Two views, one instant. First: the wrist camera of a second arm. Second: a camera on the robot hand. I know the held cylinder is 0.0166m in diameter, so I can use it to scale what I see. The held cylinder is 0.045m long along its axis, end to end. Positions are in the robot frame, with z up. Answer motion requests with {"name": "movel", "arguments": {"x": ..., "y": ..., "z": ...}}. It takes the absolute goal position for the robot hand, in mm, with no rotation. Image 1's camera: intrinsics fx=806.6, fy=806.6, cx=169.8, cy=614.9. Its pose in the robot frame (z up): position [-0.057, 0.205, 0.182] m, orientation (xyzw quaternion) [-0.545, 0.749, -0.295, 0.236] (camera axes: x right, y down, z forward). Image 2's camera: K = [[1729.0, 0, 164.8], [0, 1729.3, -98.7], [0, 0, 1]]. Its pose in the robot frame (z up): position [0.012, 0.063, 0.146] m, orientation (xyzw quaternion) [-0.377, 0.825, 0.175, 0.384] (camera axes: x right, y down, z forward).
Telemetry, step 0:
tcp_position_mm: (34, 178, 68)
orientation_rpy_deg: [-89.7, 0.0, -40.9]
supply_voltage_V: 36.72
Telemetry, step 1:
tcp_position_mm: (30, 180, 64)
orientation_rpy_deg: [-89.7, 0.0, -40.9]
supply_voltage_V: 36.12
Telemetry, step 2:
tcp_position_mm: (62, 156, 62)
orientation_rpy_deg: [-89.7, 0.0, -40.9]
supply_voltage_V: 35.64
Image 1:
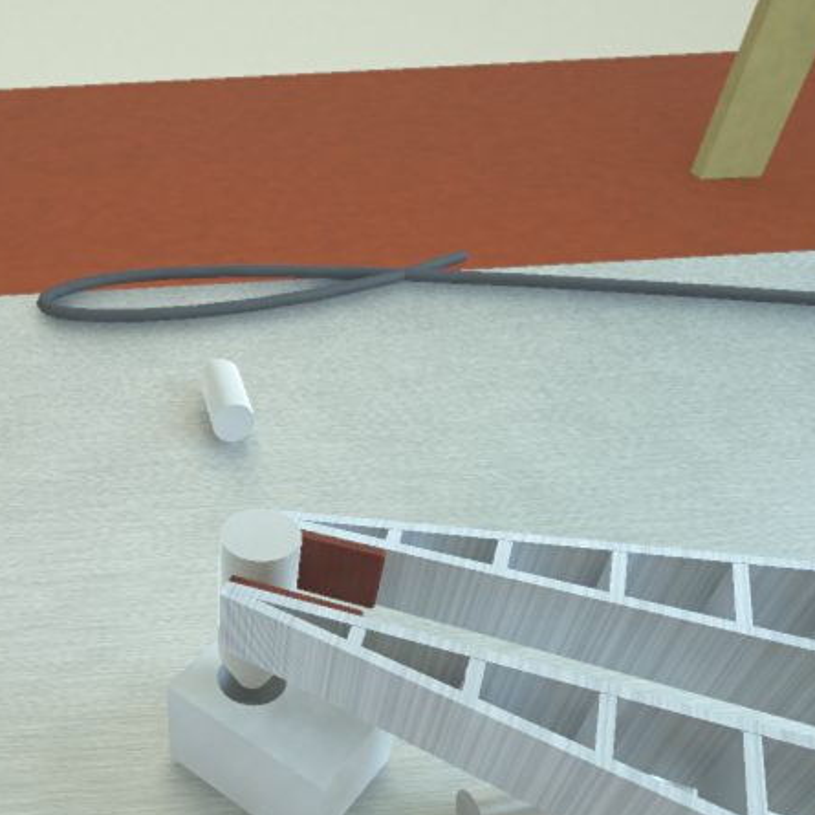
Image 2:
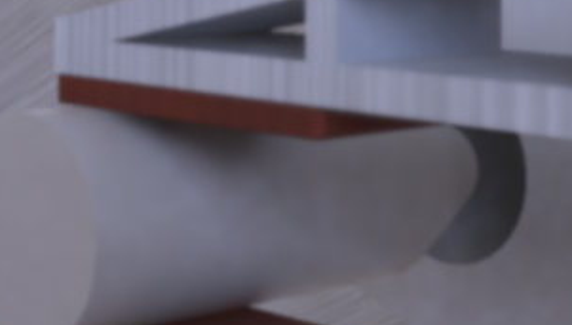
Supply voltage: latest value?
35.64 V
